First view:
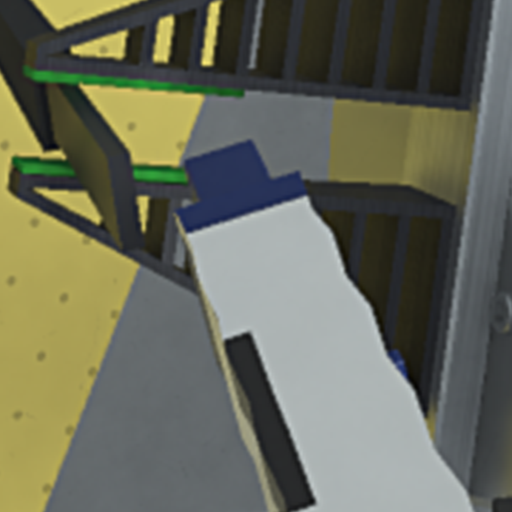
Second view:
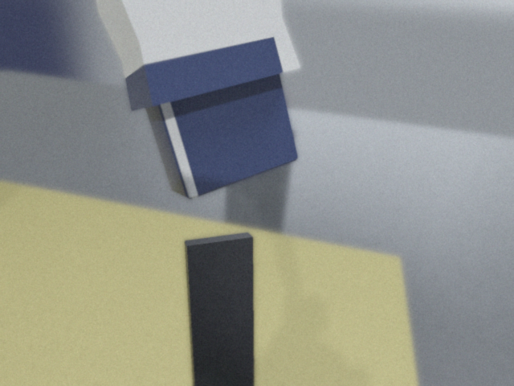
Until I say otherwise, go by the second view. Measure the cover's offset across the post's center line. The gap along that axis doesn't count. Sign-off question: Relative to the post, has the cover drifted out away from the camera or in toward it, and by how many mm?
In toward the camera, 7.6 mm
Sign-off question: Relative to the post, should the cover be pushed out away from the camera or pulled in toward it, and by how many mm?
Out away from the camera, 7.6 mm
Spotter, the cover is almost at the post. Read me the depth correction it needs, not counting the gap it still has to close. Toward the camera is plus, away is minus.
-7.6 mm
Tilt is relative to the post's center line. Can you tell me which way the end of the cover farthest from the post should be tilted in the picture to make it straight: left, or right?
Right
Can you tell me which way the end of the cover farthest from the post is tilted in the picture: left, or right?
Left
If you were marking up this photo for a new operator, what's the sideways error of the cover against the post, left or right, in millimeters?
Right, 2.2 mm
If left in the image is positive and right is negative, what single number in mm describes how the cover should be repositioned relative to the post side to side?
+2.2 mm
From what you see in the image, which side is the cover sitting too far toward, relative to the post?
The right
